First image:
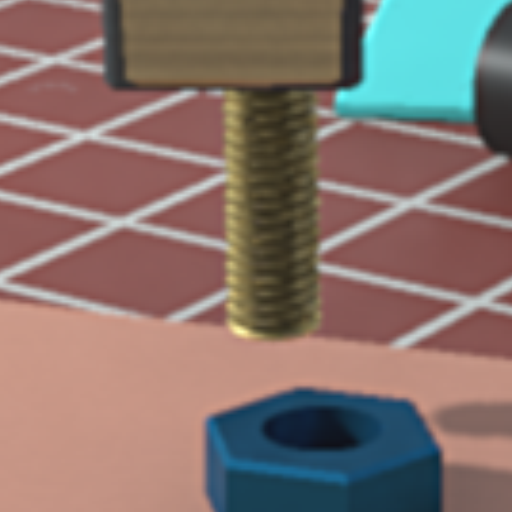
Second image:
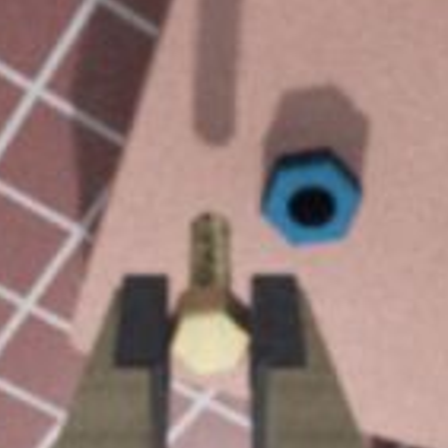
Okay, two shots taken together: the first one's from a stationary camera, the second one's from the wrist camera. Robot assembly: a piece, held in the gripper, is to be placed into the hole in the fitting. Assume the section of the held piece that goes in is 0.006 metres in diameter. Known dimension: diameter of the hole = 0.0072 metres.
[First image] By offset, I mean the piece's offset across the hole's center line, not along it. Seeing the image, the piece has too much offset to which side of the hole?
The left

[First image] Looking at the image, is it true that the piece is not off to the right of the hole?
Yes

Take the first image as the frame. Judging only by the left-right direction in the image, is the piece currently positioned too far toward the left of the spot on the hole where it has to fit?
Yes

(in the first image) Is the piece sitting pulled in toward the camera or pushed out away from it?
Pushed out away from the camera, 14.2 mm.

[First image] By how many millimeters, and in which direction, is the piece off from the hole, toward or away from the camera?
14.2 mm away from the camera

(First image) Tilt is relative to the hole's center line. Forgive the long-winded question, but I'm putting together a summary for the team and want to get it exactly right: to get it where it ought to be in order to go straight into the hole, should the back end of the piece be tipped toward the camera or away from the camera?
Away

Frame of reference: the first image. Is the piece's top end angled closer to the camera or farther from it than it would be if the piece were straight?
It's angled closer to the camera.

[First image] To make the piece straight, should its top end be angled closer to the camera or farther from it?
It should be angled farther from the camera.
